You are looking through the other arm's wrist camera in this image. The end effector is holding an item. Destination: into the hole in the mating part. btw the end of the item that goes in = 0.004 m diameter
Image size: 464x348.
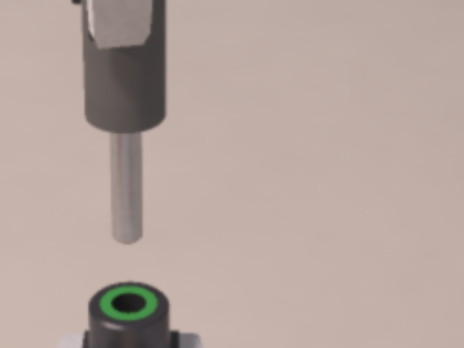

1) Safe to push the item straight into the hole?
Yes. It's lined up and straight, so slide it straight in.
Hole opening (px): (128, 303)
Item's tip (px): (127, 238)
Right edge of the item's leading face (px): (138, 238)
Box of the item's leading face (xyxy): [116, 232, 138, 244]
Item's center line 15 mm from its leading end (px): (125, 135)
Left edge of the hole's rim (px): (110, 303)
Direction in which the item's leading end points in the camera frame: [-0.01, 0.86, 0.52]
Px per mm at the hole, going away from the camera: 4.5
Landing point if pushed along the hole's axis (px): (128, 302)
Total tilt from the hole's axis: 0°
